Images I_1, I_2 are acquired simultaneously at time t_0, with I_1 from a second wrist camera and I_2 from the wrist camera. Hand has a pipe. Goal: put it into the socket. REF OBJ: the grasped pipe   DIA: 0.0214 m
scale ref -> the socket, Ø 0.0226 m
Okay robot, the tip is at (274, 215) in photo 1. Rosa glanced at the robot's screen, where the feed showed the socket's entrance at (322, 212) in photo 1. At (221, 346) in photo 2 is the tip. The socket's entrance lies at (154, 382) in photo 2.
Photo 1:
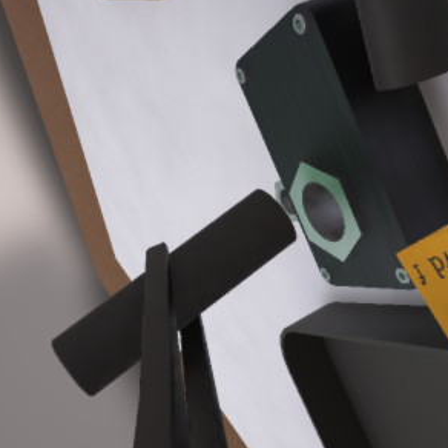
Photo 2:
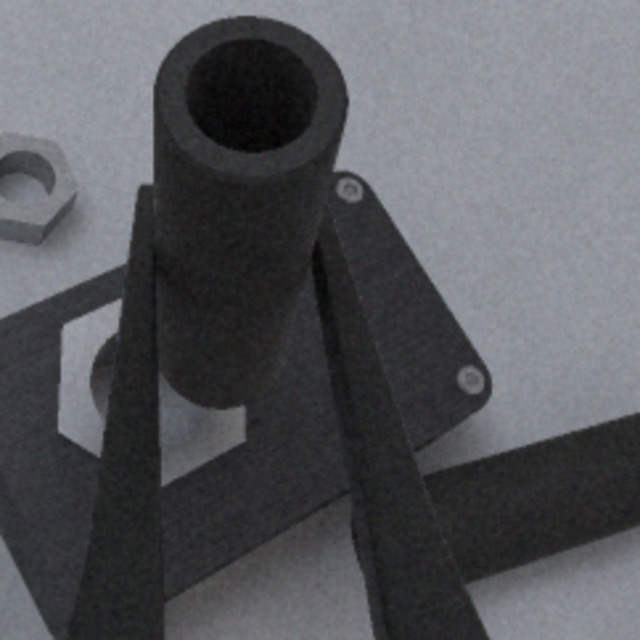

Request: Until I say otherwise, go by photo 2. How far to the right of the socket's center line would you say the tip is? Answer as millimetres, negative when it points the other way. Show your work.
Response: Tip at (221, 346), socket at (154, 382)
Gap along the axis ≈ 18.6 mm
Pushed straight in, it lands at (194, 381)
Its miss has a component of 40.5 px to the right
Scale that way ≈ 5.56 px/mm
Offset = 40.5 / 5.56 = 7.3 mm
So: 7.3

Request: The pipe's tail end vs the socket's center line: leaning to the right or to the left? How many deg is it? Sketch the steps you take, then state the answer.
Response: Tip at (221, 346)
50 mm back along its center line: (236, 216)
If it were straight, that would be at (316, 218)
The difference has a component of 78.2 px to the left
At about 7.36 px/mm, that's 78.2 / 7.36 = 10.6 mm
Its tail end leans asin(10.6 / 50) = 12° that way, so its tip points to the right
So: left, 12°

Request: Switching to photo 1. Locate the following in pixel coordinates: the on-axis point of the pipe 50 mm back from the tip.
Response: (153, 307)

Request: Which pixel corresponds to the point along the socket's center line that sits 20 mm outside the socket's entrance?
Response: (275, 236)

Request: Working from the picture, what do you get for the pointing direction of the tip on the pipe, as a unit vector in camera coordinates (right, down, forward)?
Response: [0.79, -0.59, 0.16]

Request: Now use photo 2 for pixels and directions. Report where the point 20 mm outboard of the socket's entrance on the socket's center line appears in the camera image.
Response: (179, 344)

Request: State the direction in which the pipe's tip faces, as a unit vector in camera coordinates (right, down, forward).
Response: [-0.07, 0.47, 0.88]

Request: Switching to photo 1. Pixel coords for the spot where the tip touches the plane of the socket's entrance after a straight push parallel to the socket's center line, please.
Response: (319, 193)
